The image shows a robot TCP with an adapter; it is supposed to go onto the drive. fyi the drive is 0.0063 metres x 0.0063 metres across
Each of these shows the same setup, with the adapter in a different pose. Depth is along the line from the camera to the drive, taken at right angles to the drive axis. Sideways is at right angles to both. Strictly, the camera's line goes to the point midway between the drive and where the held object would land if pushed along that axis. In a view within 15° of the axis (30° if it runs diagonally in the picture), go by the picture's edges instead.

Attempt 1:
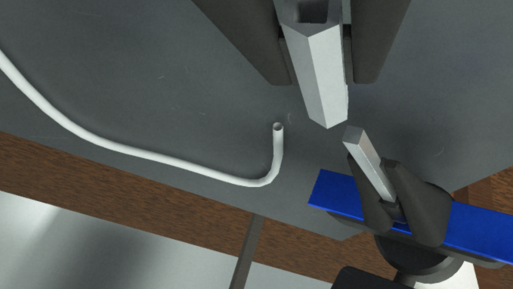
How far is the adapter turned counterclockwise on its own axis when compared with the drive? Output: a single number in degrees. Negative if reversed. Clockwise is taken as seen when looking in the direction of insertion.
15
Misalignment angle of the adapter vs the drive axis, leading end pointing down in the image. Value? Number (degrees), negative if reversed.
-5

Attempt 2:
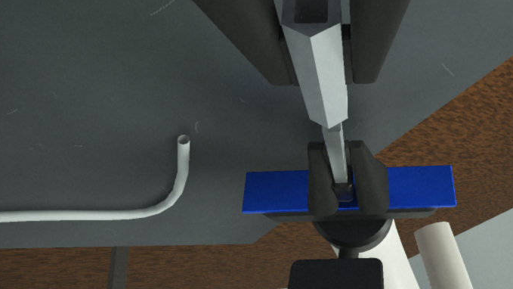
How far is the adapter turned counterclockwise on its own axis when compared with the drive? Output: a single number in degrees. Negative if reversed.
0
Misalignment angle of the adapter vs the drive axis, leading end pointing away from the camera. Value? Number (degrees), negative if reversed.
0

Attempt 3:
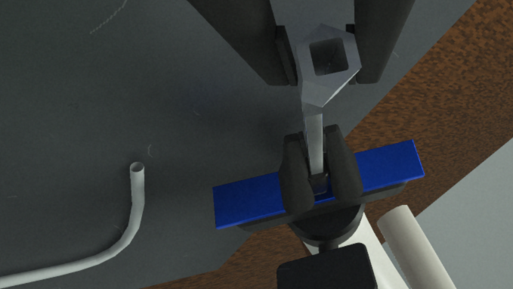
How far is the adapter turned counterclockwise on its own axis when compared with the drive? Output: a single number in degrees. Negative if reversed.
1
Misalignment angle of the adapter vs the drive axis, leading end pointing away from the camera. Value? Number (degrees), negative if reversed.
22

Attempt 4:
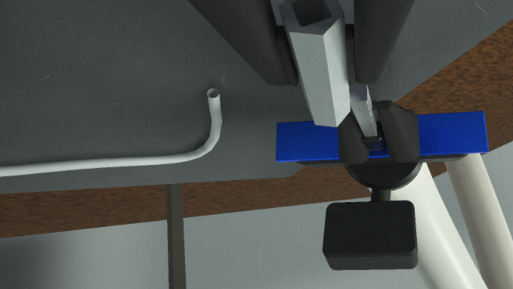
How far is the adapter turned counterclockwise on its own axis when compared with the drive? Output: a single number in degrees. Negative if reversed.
22
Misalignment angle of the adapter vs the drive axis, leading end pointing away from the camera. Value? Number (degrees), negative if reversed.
-8

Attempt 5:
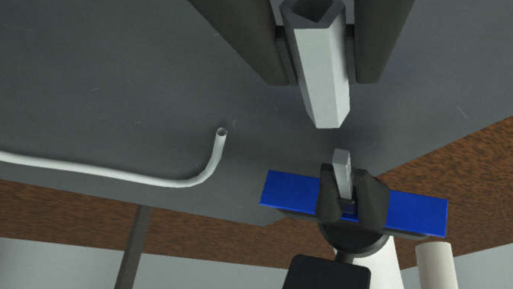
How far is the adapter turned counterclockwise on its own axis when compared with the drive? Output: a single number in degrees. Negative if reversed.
-19
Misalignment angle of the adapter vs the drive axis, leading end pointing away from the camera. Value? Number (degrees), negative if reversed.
-2

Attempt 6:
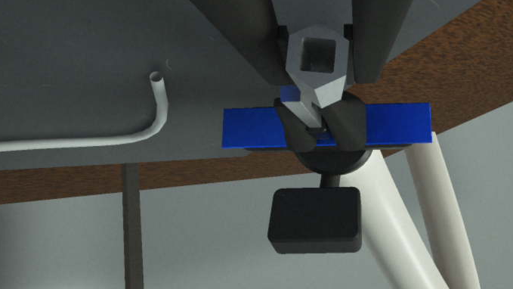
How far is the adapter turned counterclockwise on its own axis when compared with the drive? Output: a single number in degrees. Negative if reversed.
-6
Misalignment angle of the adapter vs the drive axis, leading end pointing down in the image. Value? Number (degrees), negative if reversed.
-5

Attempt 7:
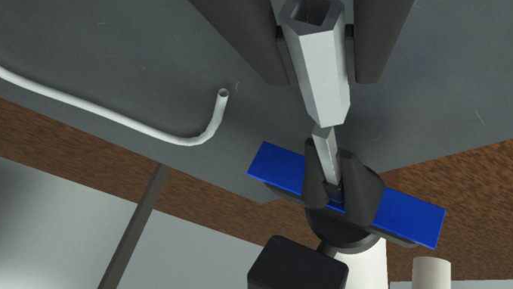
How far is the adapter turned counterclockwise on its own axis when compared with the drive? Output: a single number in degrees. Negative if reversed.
3
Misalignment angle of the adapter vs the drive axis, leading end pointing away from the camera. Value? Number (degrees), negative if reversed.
0

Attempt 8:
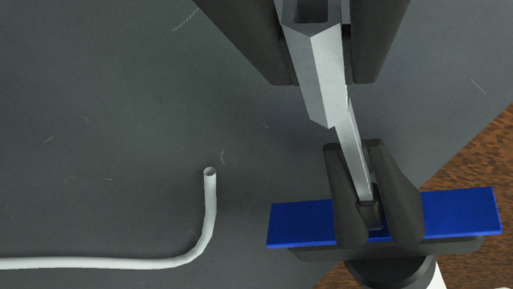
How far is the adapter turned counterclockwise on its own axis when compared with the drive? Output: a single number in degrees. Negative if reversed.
0
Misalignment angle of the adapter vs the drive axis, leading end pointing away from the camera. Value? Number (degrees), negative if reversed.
12
